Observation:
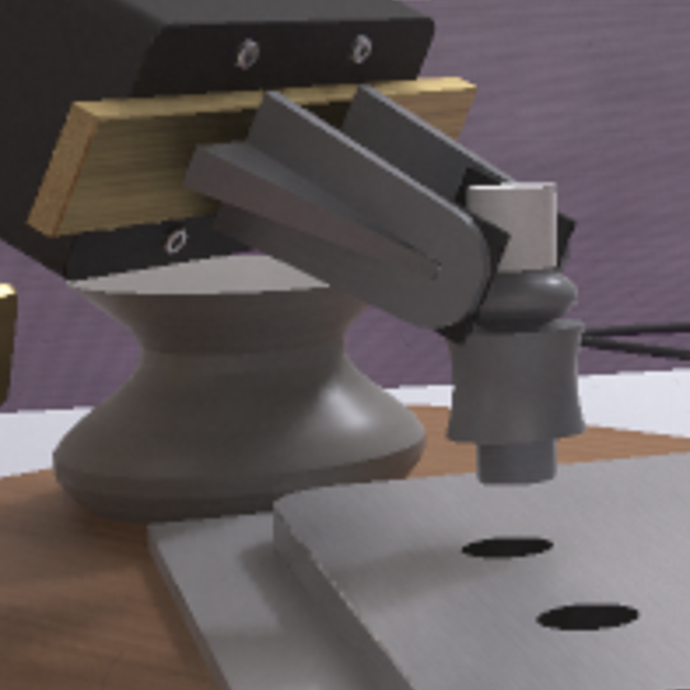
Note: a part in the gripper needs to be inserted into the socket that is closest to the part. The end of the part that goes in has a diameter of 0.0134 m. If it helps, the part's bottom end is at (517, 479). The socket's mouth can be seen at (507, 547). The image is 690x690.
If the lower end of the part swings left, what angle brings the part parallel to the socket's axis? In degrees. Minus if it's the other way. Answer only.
1
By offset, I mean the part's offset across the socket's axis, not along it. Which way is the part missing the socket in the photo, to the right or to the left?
It's missing it to the right.
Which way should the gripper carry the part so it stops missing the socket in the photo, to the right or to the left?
It should carry it to the left.
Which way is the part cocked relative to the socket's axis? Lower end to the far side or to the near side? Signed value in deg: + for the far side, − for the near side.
-2
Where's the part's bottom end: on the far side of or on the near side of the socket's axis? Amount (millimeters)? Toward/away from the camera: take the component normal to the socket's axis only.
Can't tell exactly from this view: somewhere between 4 mm to the near side and 8 mm to the far side. I'd look again from closer, or from another side.
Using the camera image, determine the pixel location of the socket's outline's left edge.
(461, 549)
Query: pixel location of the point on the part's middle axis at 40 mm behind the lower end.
(512, 243)
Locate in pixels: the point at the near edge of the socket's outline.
(507, 557)
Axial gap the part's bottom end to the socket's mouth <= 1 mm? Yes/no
No
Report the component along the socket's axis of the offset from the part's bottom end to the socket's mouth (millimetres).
10 mm
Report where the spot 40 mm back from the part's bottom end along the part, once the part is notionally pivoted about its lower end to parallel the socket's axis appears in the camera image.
(516, 244)
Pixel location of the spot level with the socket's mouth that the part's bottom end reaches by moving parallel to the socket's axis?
(517, 538)
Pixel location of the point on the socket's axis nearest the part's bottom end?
(507, 486)
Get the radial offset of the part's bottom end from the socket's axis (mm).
6 mm
